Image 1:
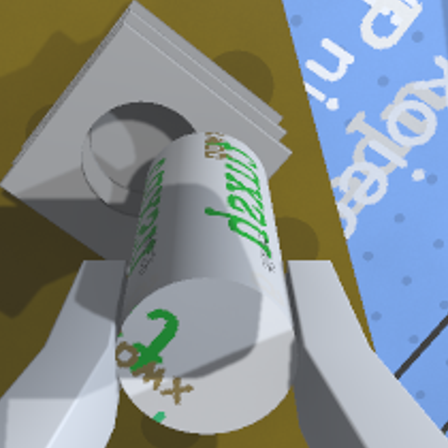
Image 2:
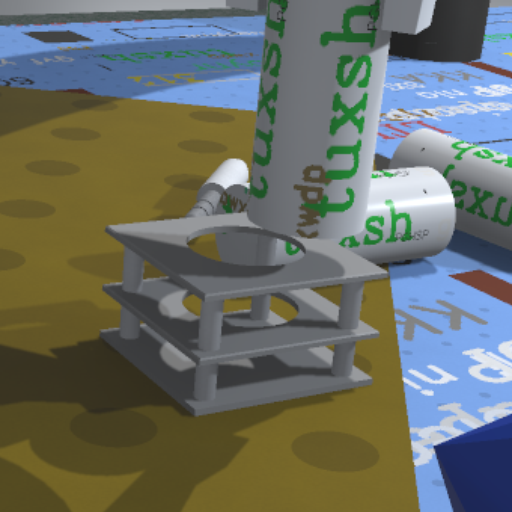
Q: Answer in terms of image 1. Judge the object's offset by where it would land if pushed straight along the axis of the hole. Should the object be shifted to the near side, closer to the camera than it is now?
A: Yes
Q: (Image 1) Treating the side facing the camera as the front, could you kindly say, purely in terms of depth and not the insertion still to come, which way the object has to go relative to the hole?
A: Toward the front
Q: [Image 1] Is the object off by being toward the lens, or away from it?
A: Away from the lens, 1.6 mm.
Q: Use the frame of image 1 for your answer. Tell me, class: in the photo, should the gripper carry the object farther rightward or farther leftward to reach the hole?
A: It should carry it farther leftward.
